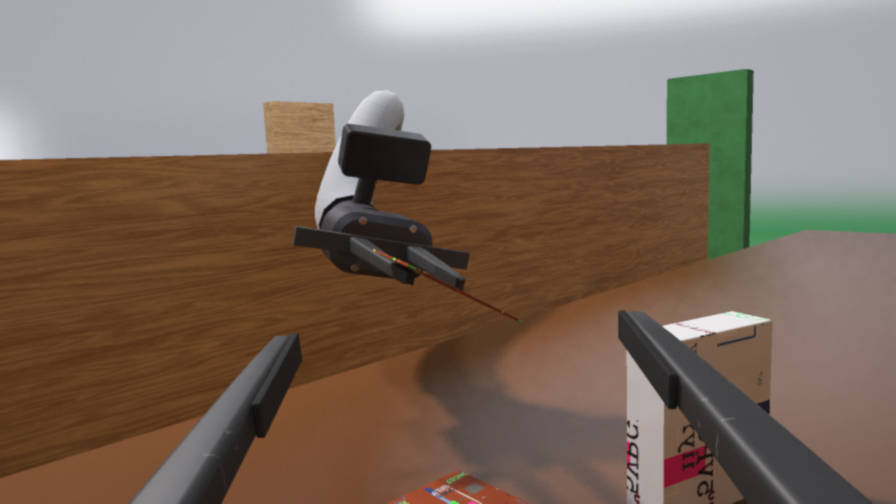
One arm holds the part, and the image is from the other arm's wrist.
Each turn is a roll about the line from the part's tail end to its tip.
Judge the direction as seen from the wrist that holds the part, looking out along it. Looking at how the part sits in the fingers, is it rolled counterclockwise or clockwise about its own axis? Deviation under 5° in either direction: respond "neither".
Counterclockwise

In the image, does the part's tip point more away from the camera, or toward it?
Toward

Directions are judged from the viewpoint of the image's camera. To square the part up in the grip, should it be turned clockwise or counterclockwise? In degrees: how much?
18° counterclockwise

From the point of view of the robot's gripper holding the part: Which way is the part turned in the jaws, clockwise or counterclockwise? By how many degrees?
18° counterclockwise

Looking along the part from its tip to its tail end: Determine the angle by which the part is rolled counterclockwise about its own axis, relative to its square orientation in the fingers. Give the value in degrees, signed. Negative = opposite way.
-18
